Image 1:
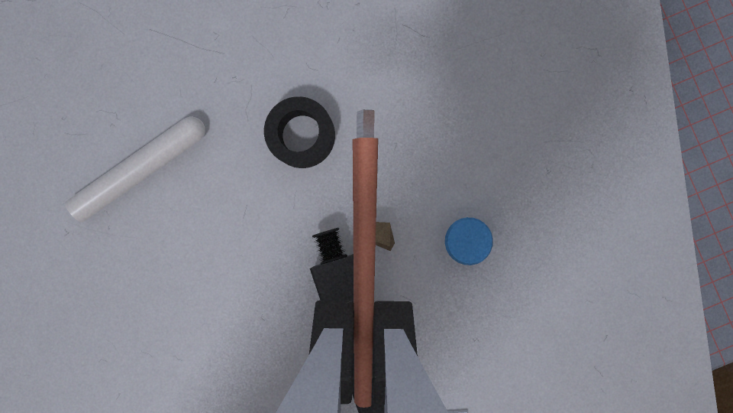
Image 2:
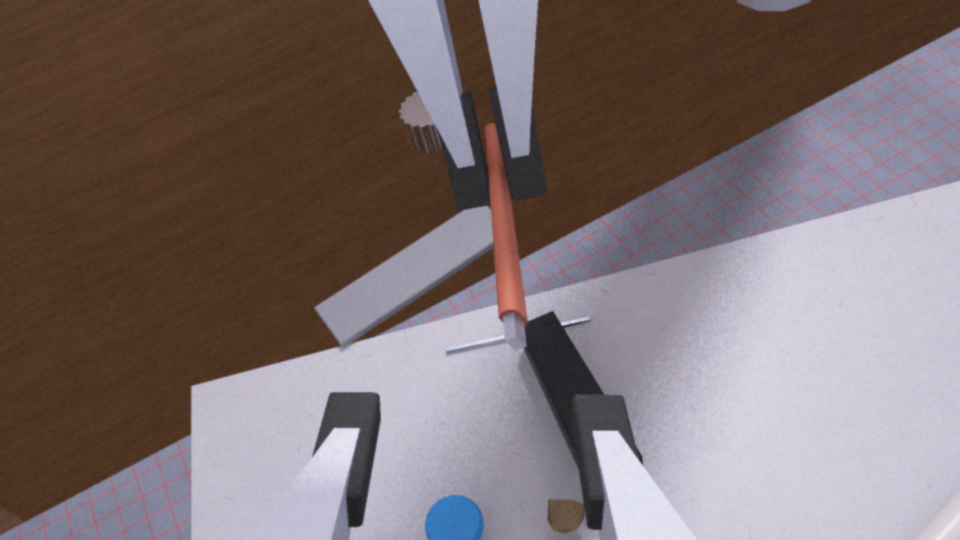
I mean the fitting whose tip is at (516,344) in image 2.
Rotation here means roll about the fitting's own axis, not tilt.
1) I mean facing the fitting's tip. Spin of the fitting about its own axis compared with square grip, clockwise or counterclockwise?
counterclockwise
